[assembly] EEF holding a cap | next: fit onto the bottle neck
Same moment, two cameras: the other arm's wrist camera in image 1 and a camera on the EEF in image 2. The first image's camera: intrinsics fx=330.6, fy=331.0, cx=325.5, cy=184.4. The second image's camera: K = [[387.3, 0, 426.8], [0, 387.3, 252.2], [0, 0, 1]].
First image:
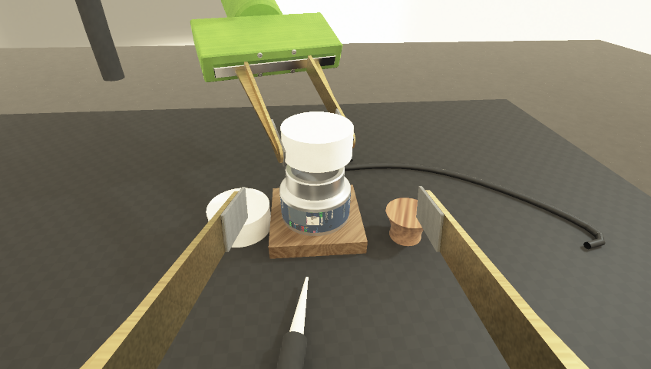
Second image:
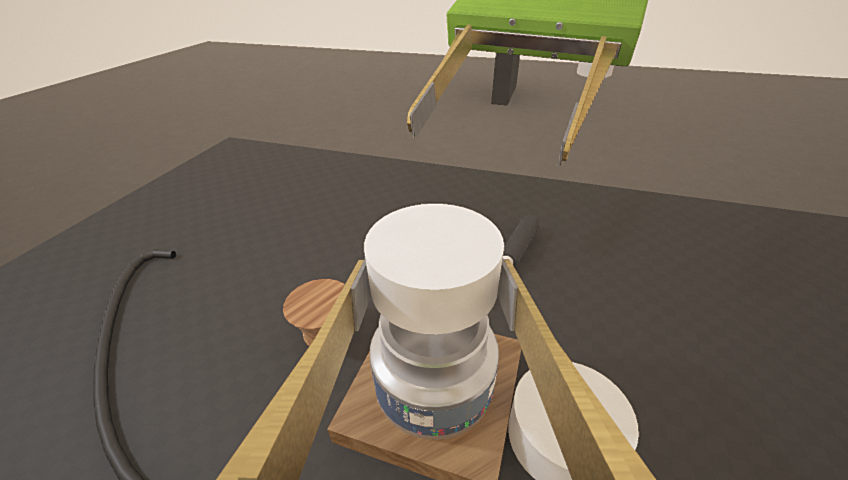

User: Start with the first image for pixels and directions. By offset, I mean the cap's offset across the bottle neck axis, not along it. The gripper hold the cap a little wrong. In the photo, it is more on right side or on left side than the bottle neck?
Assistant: Right side
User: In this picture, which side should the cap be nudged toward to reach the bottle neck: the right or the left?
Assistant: It should be nudged toward the left.
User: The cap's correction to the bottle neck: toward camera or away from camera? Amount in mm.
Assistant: Away from camera, 6 mm.
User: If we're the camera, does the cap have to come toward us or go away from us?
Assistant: away from us
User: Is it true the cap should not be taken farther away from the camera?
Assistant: No
